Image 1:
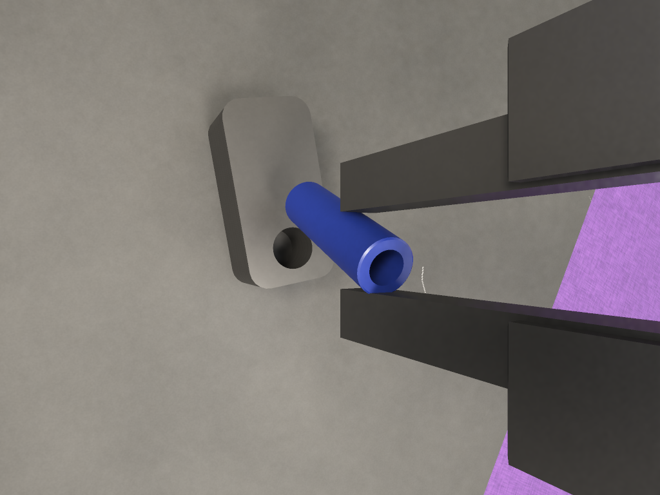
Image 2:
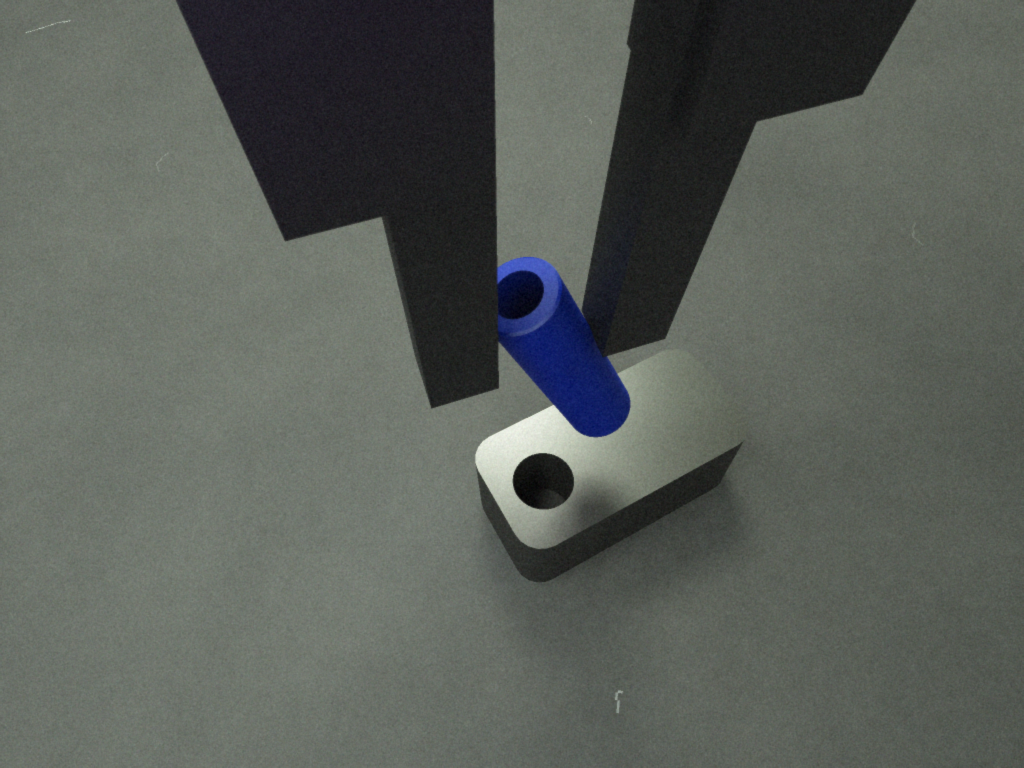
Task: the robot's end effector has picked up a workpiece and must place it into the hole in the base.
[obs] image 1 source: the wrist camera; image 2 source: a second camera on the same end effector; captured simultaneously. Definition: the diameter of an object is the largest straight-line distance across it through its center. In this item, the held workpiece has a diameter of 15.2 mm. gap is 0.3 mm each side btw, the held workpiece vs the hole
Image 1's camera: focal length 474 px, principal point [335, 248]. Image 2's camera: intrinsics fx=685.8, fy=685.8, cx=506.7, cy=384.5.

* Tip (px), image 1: [307, 204]
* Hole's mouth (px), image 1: [293, 248]
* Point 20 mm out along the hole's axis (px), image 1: [313, 247]
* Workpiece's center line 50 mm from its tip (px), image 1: [380, 263]
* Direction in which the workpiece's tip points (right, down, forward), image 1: [-0.41, -0.36, 0.84]
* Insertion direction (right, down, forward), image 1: [-0.42, 0.00, 0.91]
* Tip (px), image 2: [598, 406]
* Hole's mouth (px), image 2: [543, 480]
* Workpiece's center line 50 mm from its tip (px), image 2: [523, 302]
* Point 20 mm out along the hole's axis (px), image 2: [544, 444]
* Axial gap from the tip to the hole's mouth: 2.37 cm
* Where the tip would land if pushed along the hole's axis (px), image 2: [590, 452]
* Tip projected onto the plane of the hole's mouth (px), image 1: [284, 209]
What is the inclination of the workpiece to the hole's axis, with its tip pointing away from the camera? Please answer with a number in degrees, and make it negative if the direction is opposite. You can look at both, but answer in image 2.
11
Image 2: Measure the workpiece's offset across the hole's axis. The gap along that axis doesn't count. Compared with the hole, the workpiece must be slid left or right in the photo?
Left
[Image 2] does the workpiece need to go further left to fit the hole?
yes
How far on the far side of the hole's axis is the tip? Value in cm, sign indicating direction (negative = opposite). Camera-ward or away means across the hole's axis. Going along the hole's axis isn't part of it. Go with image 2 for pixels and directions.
0.97
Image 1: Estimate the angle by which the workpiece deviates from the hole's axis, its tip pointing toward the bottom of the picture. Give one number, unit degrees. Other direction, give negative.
-21
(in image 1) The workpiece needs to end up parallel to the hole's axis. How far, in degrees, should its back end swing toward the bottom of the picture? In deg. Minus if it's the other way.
-21
